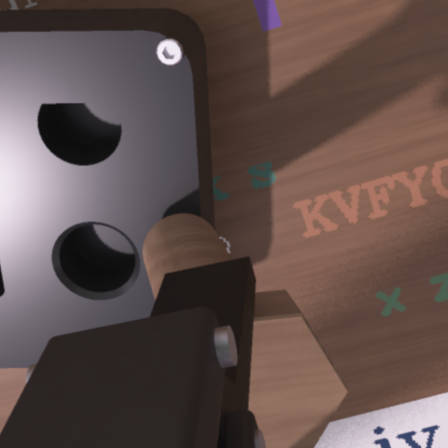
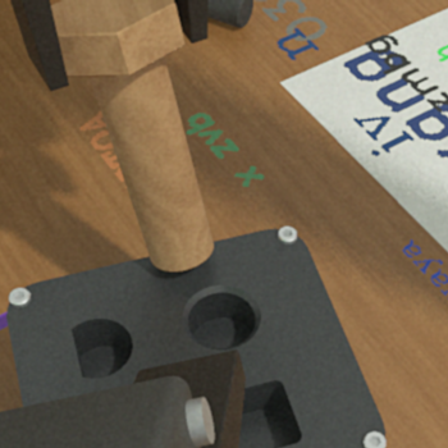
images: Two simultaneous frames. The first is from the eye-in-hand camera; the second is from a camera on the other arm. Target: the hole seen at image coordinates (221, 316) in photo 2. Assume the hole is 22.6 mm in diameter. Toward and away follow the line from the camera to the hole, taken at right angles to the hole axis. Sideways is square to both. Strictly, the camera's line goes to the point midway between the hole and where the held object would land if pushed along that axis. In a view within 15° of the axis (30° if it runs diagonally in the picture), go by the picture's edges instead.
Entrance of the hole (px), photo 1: [96, 261]
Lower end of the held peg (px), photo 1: [181, 250]
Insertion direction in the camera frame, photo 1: [-0.01, -0.39, 0.92]
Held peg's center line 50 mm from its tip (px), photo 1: [213, 323]
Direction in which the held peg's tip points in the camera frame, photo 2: [0.14, 0.71, 0.69]
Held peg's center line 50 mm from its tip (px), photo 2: [143, 119]
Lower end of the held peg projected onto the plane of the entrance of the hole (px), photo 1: [183, 241]
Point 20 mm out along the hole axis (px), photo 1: [79, 295]
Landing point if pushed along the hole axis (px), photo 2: [183, 261]
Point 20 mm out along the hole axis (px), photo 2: [219, 280]
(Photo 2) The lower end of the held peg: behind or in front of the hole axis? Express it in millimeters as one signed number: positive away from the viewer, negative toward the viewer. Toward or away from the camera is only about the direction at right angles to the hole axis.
25
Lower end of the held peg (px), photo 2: [181, 250]
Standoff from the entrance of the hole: 6 mm
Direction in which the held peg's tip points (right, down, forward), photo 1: [-0.27, -0.28, 0.92]
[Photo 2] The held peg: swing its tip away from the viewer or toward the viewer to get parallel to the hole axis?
Away
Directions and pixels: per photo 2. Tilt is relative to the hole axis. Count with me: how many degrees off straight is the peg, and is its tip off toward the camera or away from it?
14 degrees, toward the camera.
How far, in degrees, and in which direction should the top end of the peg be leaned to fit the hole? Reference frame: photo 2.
9° to the right
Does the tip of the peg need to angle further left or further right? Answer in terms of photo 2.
Further left
